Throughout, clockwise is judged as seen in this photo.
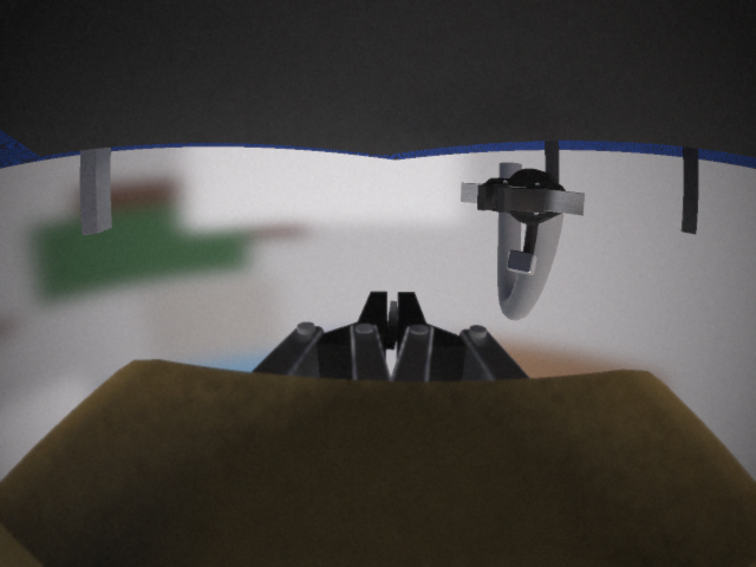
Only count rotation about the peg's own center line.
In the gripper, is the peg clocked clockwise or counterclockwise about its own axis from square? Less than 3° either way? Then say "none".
Clockwise
